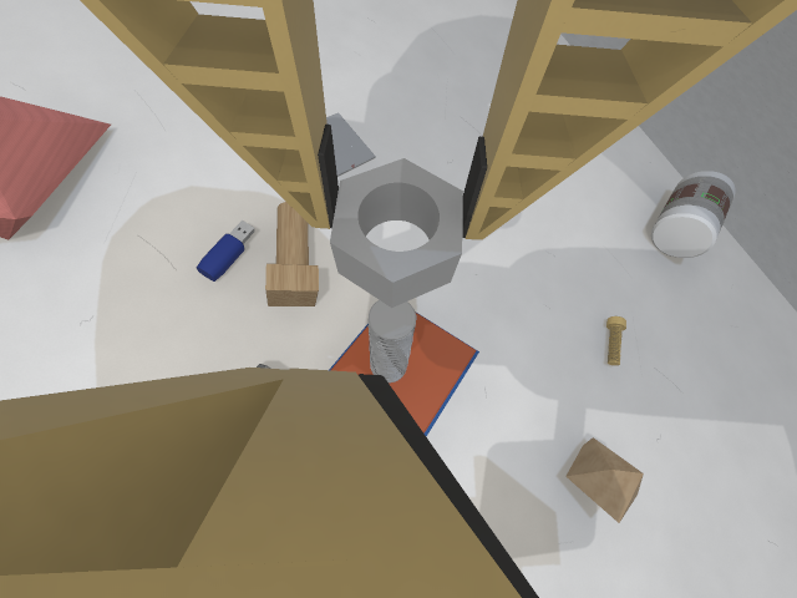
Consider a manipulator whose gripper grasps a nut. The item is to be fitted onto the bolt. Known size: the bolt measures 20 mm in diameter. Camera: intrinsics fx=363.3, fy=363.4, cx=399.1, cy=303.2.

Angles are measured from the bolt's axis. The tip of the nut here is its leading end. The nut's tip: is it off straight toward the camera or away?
Away, by 8°.
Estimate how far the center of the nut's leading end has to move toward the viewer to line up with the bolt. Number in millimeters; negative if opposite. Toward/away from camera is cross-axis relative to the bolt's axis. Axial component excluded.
-1.0
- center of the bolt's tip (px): (392, 316)
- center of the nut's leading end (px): (397, 249)
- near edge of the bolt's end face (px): (390, 337)
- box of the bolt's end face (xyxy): [369, 297, 414, 337]
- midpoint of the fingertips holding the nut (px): (398, 219)
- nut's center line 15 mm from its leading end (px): (398, 220)
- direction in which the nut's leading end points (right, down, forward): [-0.03, 0.37, 0.93]
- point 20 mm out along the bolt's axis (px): (394, 290)
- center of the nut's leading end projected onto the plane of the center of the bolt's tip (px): (392, 318)
